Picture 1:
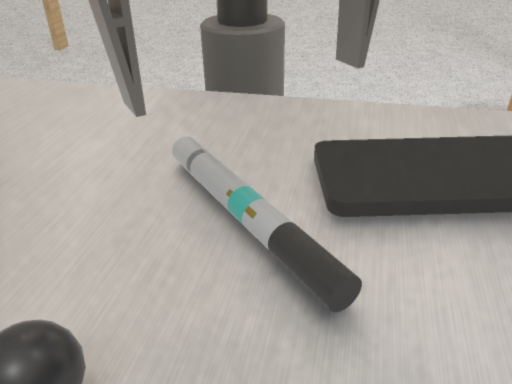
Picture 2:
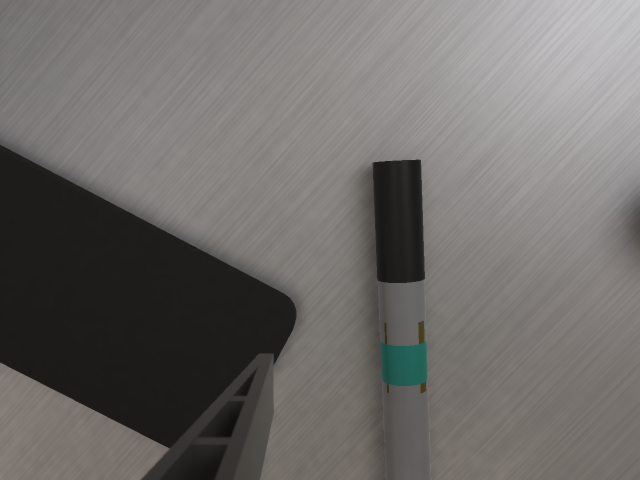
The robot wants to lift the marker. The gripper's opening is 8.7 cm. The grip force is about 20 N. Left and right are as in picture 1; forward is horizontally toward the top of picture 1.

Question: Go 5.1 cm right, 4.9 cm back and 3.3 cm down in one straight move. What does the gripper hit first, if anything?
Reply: Nothing
